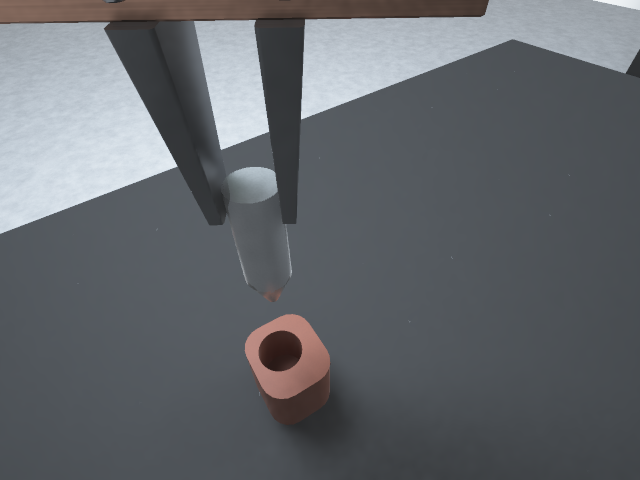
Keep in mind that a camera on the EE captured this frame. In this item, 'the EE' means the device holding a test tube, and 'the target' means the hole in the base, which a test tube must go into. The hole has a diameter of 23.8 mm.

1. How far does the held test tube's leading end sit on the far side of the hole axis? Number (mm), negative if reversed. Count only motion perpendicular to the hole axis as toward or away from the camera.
5.7
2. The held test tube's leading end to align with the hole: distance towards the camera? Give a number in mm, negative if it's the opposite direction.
5.7
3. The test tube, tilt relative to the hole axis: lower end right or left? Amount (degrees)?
0 deg
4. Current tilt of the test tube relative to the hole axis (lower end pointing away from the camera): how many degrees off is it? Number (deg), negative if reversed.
-1
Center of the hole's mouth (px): (280, 350)
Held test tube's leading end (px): (273, 297)
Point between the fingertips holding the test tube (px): (255, 209)
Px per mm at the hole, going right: 1.9
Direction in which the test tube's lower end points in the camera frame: [0.02, 0.70, 0.72]
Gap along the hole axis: 41.2 mm
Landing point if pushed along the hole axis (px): (281, 340)
